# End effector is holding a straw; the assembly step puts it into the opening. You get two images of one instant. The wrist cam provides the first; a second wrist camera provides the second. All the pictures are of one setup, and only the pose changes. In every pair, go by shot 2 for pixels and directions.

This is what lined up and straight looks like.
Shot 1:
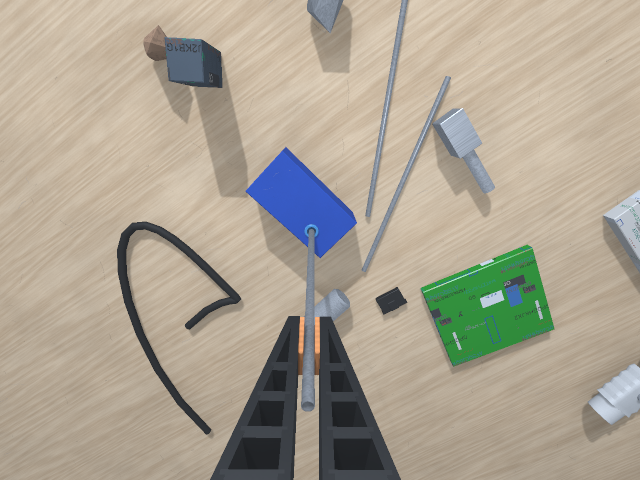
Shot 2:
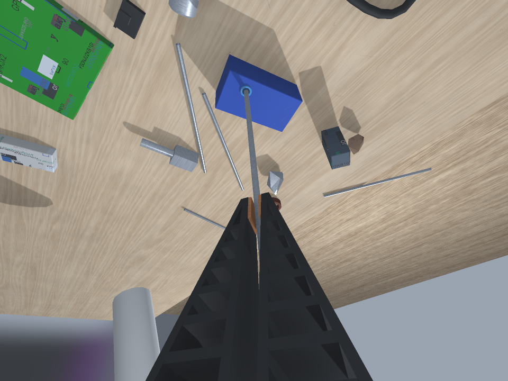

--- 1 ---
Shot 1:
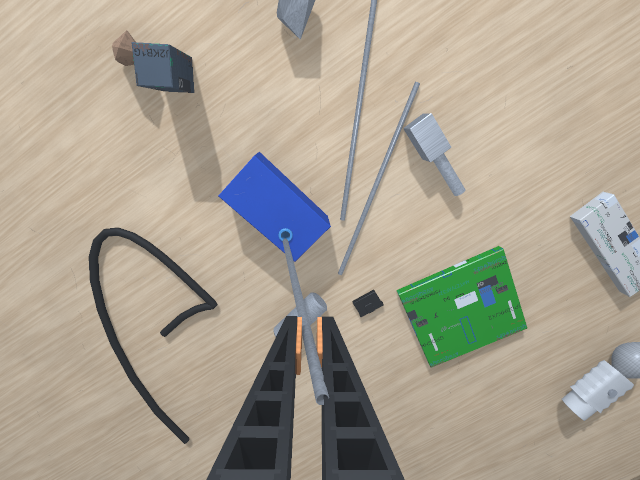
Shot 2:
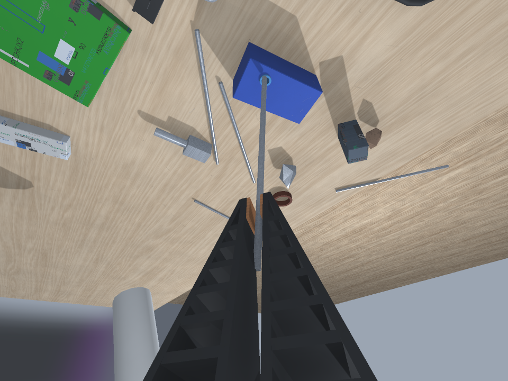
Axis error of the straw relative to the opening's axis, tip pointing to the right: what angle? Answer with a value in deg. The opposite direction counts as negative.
6
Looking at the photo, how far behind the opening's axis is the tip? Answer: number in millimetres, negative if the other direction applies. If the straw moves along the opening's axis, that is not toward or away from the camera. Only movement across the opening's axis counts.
-3.9
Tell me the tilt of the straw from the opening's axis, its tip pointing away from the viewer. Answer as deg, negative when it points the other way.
-3
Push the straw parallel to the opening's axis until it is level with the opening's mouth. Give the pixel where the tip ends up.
(264, 76)
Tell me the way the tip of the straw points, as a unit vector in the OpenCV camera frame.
[0.05, -0.83, 0.55]

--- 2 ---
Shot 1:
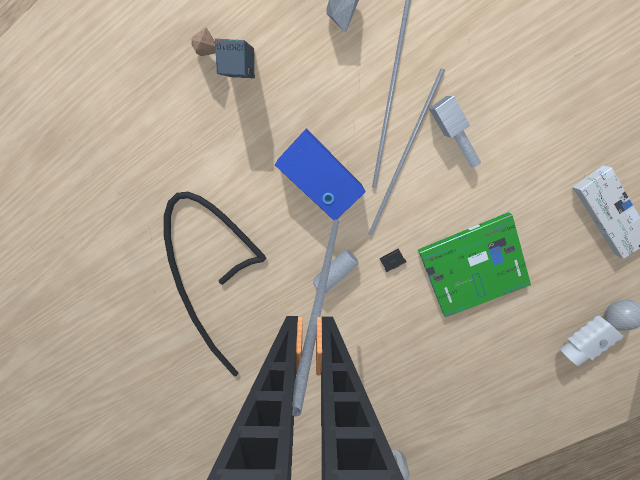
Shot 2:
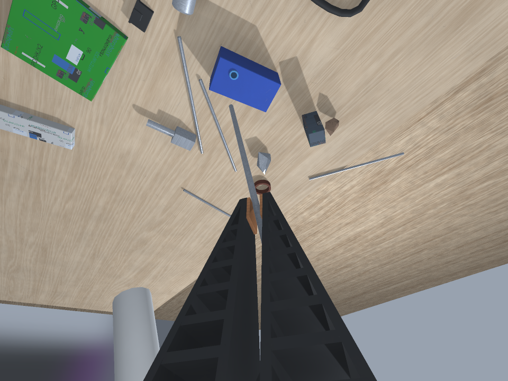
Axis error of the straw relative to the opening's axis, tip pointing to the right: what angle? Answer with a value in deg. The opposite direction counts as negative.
-7
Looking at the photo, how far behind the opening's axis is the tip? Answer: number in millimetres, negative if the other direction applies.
1.5
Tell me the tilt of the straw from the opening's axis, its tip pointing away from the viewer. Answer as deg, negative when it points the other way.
4
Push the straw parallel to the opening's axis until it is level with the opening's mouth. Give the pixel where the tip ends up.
(231, 76)
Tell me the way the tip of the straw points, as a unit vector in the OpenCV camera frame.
[-0.18, -0.69, 0.70]
